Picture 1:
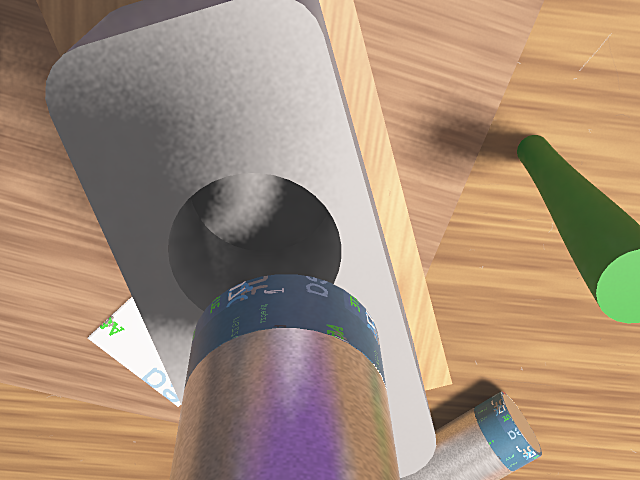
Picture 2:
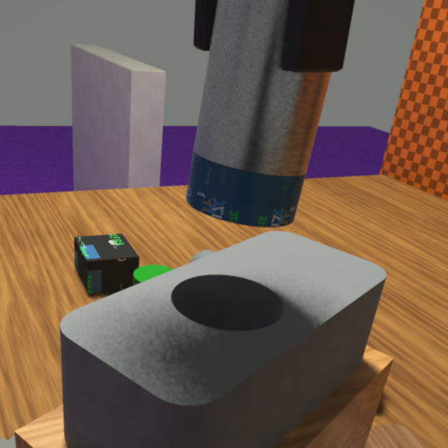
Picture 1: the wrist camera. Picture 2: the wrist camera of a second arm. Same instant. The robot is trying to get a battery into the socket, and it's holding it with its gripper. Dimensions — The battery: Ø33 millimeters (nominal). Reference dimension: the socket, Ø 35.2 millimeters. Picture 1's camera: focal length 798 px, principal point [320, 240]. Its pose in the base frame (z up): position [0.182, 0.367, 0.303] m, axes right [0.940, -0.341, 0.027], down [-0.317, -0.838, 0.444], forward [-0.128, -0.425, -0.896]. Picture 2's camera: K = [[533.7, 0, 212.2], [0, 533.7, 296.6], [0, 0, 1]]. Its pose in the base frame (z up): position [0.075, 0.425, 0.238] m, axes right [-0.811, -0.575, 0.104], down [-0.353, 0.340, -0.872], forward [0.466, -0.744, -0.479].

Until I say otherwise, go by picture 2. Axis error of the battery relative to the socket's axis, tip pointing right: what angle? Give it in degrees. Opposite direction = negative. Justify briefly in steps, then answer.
Tip at [239, 208]
50 mm back along its center line: [277, 24]
If it were straight, that would be at [265, 22]
The difference has a component of 13.1 px right
At about 3.88 px/mm, that's 13.1 / 3.88 = 3.4 mm
Its back end leans asin(3.4 / 50) = 4° that way, so its tip points left
Final answer: -4

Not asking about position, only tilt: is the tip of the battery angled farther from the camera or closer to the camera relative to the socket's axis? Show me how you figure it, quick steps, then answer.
If it were straight, the battery would be seen about 71° from end-on
It's seen about 75° from end-on
Its back end leans 75 - 71 = 4° farther from the camera, so its tip points closer to the camera
Final answer: Closer

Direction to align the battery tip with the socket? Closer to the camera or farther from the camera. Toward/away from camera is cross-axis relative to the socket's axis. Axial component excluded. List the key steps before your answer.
Picture 2: tip at [239, 208], socket at [227, 300]
Picture 1: tip at [286, 350], socket at [255, 253]
Let g be the gap along the axis, d the offset away from picture 2's camera, and s the offset to the right in picture 2
s ≈ 0.0 mm
In picture 2 it looks 27.7 mm out along the axis: 0.88 g + 0.48 d = 27.7
In picture 1 it looks 7.1 mm across the axis (right is positive): 0.84 d - 0.54 s = 7.1
Solving: g = 26.9 mm, d = 8.5 mm
Final answer: Closer

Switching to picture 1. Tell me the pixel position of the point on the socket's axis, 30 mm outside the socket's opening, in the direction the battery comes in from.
[247, 334]

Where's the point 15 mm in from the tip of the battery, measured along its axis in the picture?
[285, 410]

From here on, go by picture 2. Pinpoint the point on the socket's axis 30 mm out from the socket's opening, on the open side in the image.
[240, 208]

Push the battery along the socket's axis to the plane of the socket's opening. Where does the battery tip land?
[229, 287]

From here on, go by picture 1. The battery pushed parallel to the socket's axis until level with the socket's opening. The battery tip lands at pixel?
[287, 276]

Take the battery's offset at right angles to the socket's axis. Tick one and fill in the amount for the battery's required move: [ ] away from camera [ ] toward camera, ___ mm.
Toward camera, 4.8 mm
